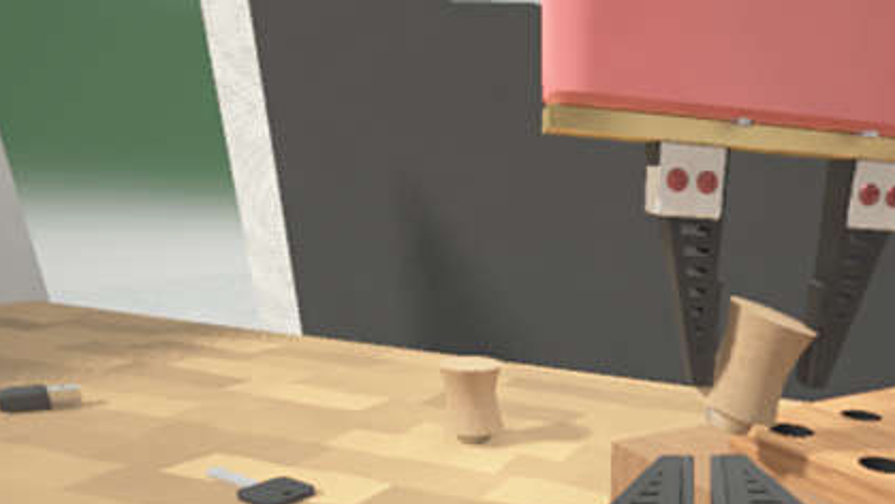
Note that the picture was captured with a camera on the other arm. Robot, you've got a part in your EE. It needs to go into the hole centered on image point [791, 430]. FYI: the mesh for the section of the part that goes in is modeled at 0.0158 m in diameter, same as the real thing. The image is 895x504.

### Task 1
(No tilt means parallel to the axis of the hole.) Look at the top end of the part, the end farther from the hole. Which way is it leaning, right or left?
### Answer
Right
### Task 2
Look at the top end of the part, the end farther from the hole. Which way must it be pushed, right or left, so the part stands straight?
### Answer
Left
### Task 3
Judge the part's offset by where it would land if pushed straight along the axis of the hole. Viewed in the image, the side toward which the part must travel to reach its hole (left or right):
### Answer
Right
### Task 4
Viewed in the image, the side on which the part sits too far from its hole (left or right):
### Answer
Left
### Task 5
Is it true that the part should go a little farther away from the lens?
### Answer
Yes
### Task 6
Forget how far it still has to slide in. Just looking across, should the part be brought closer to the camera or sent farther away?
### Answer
farther away
